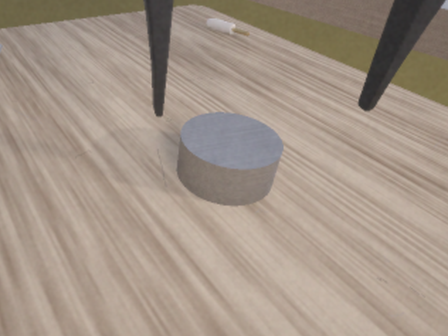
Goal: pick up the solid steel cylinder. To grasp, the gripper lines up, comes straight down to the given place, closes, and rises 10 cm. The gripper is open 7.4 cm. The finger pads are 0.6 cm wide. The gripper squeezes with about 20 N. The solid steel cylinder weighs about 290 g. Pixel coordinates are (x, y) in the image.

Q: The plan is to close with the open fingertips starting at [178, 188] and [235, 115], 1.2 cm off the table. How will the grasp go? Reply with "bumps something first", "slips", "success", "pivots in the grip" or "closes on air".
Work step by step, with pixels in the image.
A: Way in: clear.
The fingers overlap it by 1.0 cm from their tips.
Width at the pads: 4.5 cm
Once gripped, the pads press on it about 15° from head-on.
Weight: about 290 g
Center of mass: [227, 155], 0.9 cm horizontally from the middle of where it's gripped
The pads can hold that.
Answer: success
